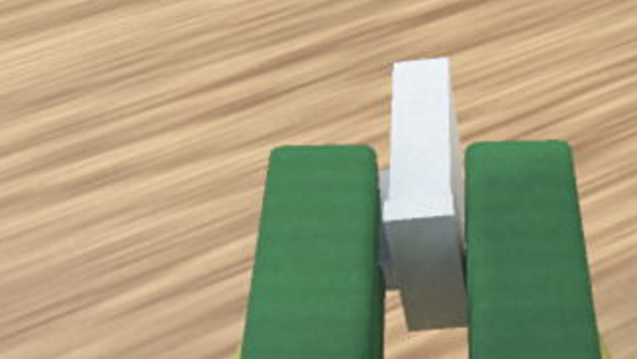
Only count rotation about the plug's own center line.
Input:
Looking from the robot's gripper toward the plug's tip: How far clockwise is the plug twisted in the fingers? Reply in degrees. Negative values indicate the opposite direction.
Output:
-6
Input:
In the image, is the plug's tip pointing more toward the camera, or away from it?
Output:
Away
